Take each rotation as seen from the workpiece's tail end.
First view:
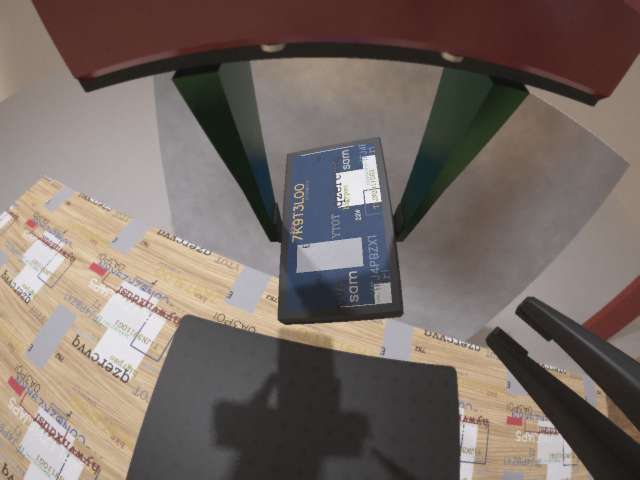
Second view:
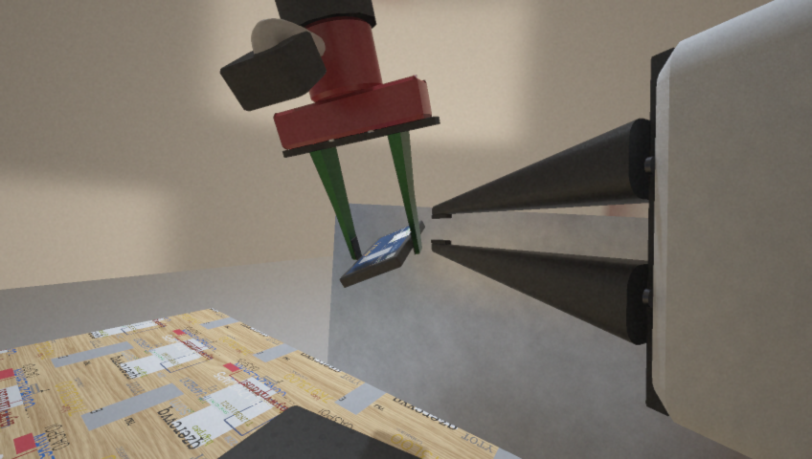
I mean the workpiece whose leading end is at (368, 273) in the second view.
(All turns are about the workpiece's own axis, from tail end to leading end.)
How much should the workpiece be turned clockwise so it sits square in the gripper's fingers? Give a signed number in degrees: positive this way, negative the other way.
-16

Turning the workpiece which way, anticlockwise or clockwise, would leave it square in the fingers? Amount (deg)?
Anticlockwise, 16°

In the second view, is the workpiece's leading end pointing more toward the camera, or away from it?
Toward
